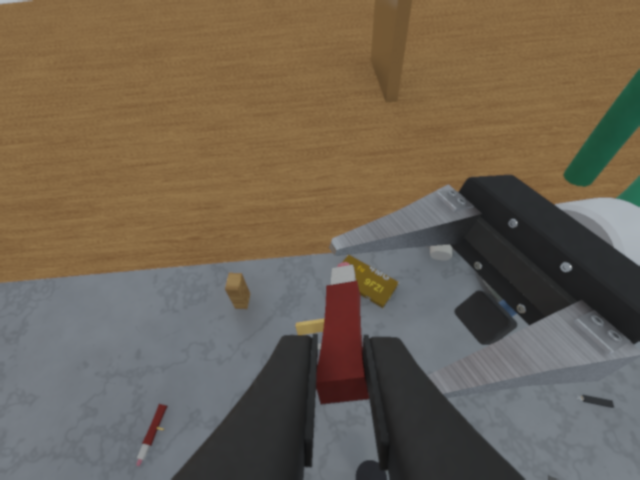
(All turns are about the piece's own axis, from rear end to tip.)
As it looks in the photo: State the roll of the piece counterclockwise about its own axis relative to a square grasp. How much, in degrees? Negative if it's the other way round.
+12
